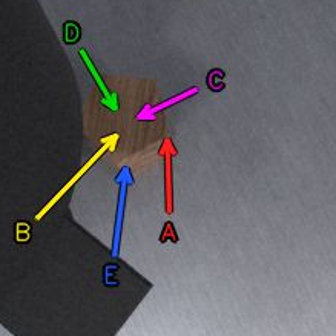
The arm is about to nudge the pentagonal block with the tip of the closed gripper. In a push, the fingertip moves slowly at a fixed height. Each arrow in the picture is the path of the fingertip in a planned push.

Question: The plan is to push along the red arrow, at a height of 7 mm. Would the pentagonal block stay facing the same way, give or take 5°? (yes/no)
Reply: no
